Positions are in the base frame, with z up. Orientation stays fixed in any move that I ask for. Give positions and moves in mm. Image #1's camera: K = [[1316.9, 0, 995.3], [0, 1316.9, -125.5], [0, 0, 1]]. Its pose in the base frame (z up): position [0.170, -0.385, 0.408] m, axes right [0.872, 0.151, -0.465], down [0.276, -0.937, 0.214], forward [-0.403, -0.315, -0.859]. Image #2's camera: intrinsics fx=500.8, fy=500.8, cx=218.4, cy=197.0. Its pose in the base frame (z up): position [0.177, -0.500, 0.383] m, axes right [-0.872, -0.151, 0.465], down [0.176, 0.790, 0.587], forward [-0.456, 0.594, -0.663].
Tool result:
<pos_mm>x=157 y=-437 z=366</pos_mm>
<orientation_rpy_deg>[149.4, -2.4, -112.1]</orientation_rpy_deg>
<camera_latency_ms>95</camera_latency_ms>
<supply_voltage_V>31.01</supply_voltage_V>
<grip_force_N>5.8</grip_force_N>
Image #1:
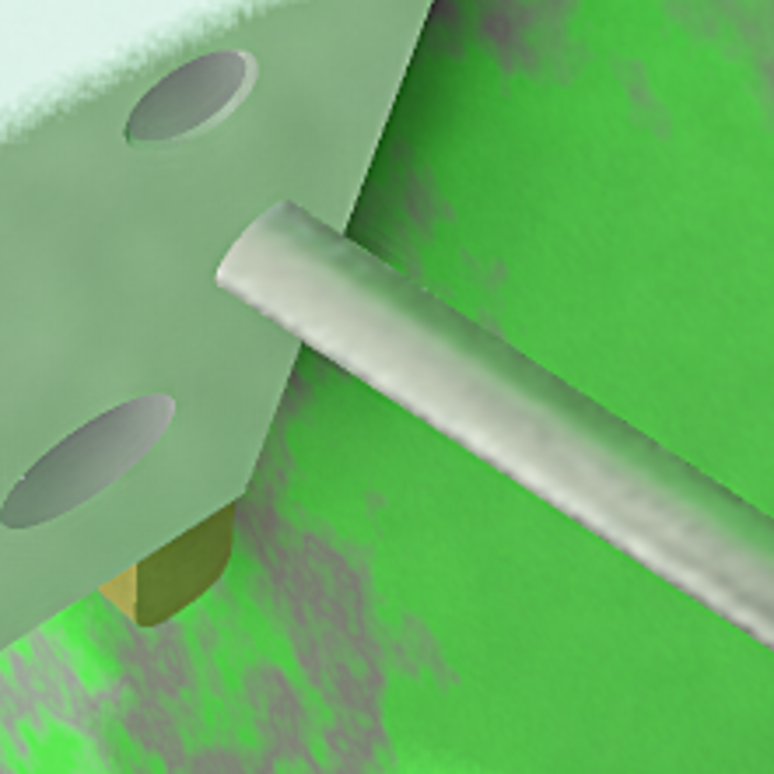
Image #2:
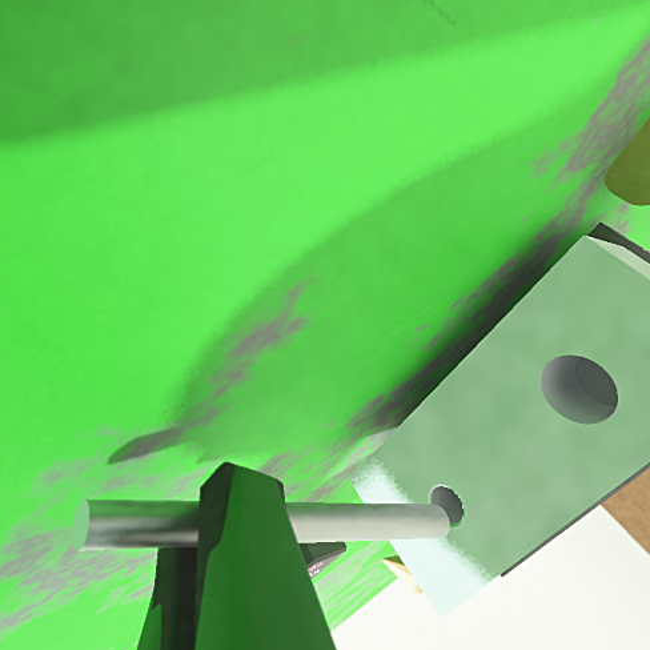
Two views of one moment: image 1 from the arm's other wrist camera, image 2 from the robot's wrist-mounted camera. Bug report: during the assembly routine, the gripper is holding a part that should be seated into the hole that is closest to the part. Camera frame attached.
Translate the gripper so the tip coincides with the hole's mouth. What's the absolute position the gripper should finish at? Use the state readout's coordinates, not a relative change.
x=151 y=-433 z=365
